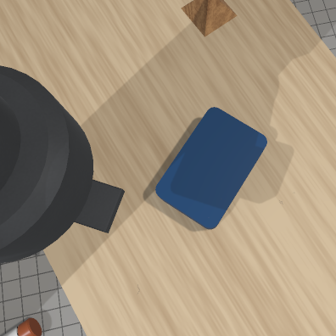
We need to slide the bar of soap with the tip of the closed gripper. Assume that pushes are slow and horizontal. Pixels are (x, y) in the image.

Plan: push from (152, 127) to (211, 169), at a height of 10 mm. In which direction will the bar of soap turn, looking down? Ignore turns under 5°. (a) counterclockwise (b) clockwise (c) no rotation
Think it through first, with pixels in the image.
In the image, it goes mostly right.
The center of mass is at (212, 168).
The push's line passes through the center of mass.
Pushing right, through the center of mass, slides it with almost no turn.
Answer: c
